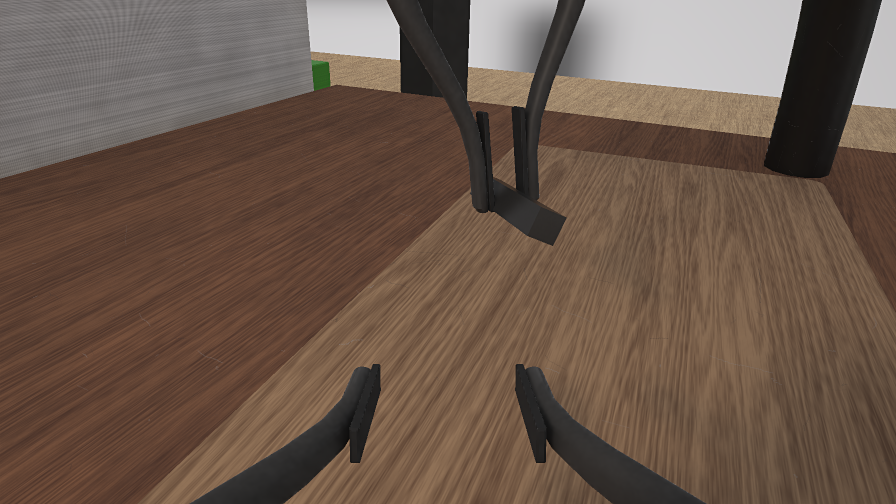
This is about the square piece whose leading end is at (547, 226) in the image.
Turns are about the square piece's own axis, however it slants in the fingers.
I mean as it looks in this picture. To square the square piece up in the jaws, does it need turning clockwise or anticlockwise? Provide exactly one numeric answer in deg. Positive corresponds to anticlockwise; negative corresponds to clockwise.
30

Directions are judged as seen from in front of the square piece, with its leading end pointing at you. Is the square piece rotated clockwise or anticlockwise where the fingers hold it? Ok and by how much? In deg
clockwise, 30°
